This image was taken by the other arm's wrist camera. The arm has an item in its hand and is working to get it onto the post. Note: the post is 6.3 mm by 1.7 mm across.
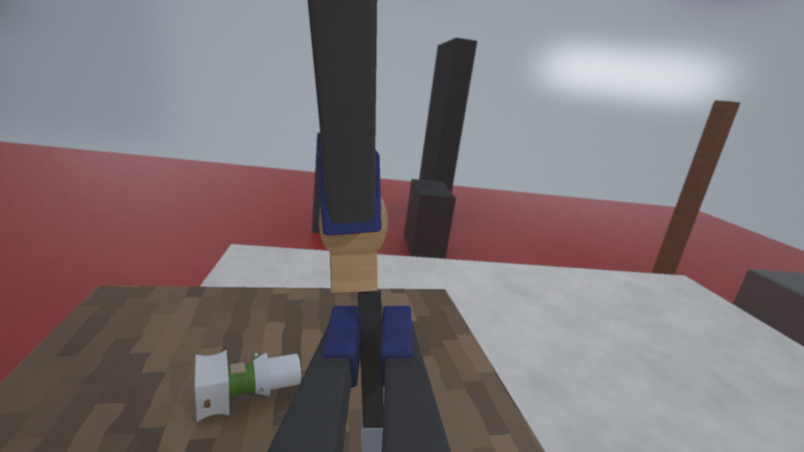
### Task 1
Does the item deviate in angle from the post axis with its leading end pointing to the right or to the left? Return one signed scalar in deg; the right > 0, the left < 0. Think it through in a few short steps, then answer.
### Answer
Leading end at (353, 287)
10 mm back along its center line: (352, 251)
If it were straight, that would be at (352, 253)
The difference has a component of 0.8 px to the right
At about 3.85 px/mm, that's 0.8 / 3.85 = 0.2 mm
Its rear end leans asin(0.2 / 10) = 1° that way, so its leading end points to the left
Answer: -1
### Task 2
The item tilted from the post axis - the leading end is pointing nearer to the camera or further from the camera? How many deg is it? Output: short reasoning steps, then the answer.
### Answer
Leading end at (353, 287)
10 mm back along its center line: (352, 251)
If it were straight, that would be at (352, 253)
The difference has a component of 2.2 px further from the camera
At about 1.49 px/mm, that's 2.2 / 1.49 = 1.5 mm
Its rear end leans asin(1.5 / 10) = 9° that way, so its leading end points nearer to the camera
Answer: nearer, 9 deg
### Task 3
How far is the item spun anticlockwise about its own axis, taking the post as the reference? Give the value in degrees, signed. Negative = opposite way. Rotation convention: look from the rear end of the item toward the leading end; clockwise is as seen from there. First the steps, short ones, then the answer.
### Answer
Across its leading end, its midline runs from (330, 289) to (376, 286)
Matched to the post, that would run from (330, 287) to (376, 287)
So it's rolled about 10° anticlockwise
Answer: +10
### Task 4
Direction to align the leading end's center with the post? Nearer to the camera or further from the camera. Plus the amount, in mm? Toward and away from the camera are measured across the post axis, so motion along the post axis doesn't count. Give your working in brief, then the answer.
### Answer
Leading end at (353, 287), post at (369, 291)
Gap along the axis ≈ 0.8 mm
Pushed straight on, it lands at (353, 290)
Its miss has a component of 1.3 px further from the camera
Scale that way ≈ 1.79 px/mm
Offset = 1.3 / 1.79 = 0.7 mm
Answer: nearer, 0.7 mm
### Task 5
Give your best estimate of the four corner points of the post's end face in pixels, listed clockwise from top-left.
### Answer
(358, 289), (381, 289), (381, 292), (357, 292)
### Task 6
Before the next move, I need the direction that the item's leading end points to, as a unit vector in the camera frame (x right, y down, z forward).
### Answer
[0.00, 0.98, 0.19]
